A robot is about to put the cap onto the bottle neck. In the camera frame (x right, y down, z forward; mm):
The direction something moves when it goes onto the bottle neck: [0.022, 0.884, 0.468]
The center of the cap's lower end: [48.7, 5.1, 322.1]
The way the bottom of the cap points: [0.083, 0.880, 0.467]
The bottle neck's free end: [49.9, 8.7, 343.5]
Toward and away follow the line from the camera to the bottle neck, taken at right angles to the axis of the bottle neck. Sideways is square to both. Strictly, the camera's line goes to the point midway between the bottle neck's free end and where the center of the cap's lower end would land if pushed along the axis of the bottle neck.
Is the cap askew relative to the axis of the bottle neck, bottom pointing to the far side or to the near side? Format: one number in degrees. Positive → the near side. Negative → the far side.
-1
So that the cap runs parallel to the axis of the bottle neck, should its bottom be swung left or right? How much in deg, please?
left, 3°
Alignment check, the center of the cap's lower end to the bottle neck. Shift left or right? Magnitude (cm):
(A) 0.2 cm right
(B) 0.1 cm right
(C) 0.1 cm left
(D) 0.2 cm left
D
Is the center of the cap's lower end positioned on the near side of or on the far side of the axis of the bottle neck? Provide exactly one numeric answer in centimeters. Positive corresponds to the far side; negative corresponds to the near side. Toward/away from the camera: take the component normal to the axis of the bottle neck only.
-1.7
